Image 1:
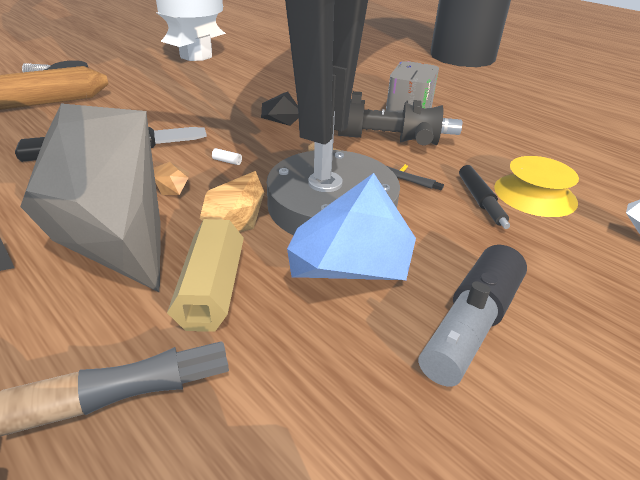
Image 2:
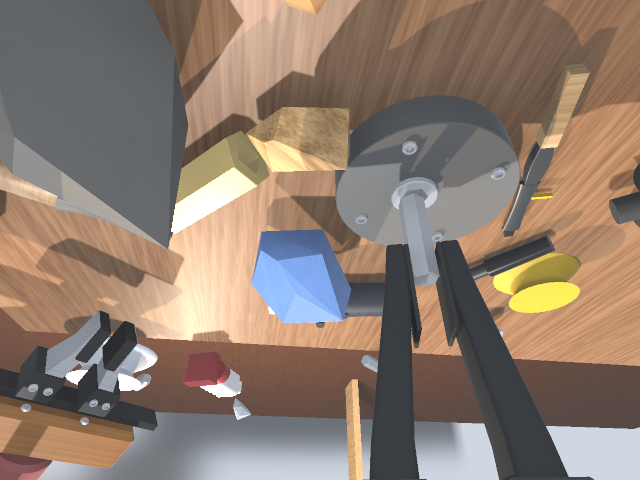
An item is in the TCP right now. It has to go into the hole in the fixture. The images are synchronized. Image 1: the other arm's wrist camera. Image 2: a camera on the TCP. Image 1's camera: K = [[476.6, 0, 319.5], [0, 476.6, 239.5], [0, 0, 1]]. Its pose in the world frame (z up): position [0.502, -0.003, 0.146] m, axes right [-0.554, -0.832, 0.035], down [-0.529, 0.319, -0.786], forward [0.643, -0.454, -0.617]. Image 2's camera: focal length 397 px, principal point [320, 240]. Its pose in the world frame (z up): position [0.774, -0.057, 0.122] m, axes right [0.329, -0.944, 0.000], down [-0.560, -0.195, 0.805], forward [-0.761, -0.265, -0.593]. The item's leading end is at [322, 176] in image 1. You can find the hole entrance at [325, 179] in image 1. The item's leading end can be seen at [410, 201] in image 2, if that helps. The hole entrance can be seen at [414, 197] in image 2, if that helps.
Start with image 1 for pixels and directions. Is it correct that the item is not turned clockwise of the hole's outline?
Yes
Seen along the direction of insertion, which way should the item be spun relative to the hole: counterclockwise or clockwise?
It should be spun clockwise.
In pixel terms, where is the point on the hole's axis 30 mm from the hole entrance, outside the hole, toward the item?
[328, 125]
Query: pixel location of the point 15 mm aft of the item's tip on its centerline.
[323, 150]
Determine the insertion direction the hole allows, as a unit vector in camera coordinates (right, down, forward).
[-0.03, 0.79, 0.62]
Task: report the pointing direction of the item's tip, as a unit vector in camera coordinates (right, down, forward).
[-0.03, 0.79, 0.62]
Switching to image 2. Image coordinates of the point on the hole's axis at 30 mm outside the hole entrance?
[426, 262]
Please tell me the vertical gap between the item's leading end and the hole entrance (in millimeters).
2.2 mm
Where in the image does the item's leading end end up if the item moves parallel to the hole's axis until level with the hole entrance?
[410, 196]
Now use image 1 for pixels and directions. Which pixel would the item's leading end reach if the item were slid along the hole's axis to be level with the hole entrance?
[322, 180]
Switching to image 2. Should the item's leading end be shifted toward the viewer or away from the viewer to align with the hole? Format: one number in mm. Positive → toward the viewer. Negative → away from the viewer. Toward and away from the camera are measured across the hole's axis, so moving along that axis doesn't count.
-1.2
